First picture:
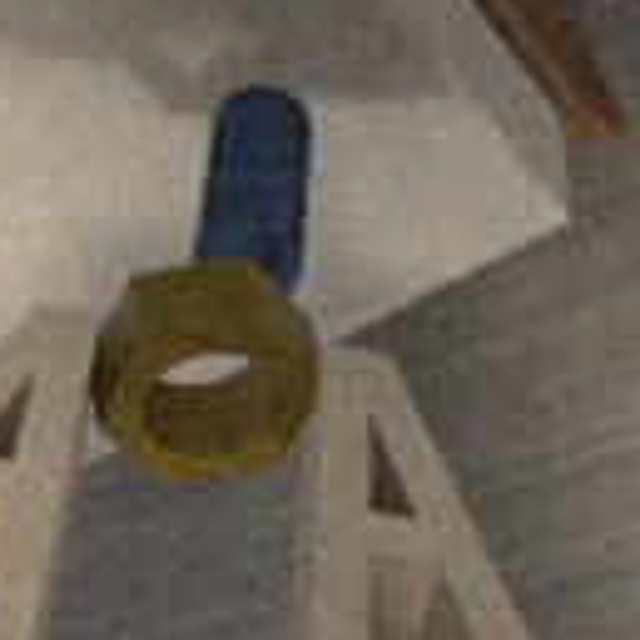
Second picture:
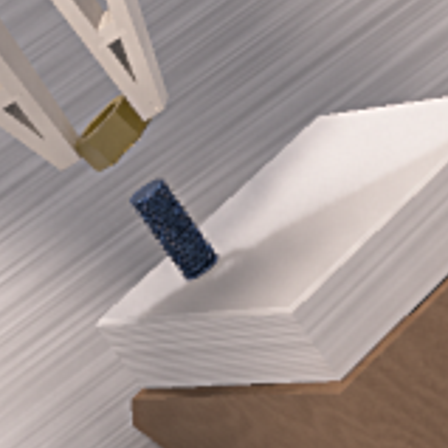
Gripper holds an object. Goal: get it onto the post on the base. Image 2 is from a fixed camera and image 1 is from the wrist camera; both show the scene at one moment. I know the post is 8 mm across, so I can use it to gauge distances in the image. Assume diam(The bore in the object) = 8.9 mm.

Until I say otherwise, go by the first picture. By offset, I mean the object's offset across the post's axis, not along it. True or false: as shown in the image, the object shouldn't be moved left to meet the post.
True
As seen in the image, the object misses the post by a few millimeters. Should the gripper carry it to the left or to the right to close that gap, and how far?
To the right, 2.7 mm
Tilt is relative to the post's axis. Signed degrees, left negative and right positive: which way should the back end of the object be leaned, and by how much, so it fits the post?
-13°
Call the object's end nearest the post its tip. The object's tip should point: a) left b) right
b
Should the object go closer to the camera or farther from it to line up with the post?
Farther
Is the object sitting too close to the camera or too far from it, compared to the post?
Too close
